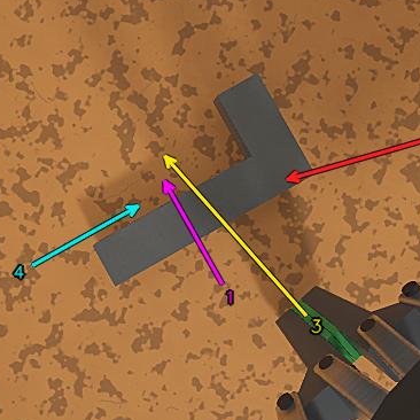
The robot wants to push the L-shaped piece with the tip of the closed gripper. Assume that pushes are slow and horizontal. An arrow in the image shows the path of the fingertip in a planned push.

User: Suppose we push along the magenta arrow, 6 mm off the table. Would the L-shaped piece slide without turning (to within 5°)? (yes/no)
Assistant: no
